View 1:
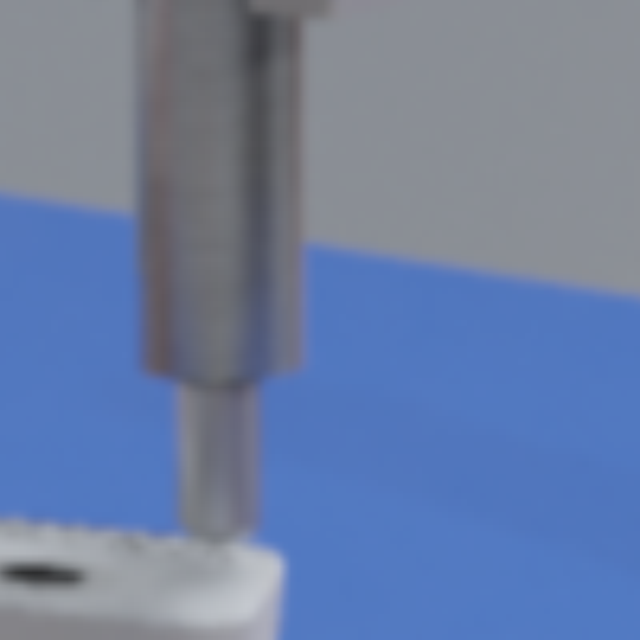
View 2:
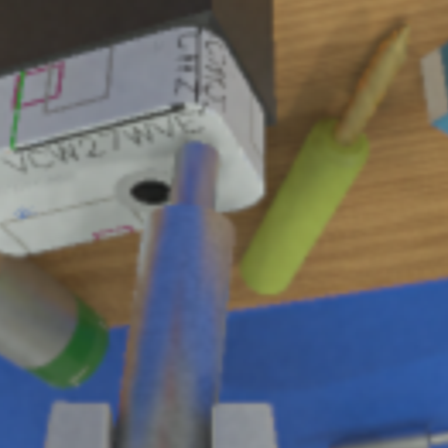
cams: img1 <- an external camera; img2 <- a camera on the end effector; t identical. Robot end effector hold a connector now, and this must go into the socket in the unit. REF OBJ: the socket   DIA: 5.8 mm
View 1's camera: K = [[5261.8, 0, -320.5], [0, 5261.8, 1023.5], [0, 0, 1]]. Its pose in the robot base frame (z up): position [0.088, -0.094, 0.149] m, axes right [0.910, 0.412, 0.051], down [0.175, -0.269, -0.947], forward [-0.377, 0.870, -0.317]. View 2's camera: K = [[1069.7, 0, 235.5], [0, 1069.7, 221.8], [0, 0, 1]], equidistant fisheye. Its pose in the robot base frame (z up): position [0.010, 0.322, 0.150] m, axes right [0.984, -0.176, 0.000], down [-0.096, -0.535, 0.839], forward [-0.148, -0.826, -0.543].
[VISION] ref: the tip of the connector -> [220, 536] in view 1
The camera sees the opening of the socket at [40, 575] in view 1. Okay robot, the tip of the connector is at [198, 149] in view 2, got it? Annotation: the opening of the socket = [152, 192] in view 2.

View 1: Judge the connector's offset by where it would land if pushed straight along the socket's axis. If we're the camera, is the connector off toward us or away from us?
away from us
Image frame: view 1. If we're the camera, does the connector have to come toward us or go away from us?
toward us
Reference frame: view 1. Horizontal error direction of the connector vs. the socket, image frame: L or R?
R
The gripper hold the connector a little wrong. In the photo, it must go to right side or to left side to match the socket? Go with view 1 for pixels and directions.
Left side
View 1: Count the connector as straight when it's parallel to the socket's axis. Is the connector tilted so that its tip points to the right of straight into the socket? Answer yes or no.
yes
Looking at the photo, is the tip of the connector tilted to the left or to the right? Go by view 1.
To the right.
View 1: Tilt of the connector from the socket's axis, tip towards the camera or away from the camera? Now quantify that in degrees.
0°
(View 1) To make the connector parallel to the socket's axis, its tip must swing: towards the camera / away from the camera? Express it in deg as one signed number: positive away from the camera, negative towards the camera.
0
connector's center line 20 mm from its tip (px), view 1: [219, 225]
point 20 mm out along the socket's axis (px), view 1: [64, 260]
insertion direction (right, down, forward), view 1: [-0.05, 0.95, 0.32]
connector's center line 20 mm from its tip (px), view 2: [181, 298]
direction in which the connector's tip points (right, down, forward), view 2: [0.08, -0.86, 0.51]
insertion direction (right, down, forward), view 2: [0.00, -0.84, 0.54]
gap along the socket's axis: 1.7 mm
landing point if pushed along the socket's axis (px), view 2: [199, 138]
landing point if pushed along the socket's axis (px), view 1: [218, 563]
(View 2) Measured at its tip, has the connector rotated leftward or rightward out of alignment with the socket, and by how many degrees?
Rightward, 4°
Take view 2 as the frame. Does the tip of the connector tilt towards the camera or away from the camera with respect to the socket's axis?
towards
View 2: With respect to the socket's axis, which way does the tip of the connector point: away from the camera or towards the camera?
towards
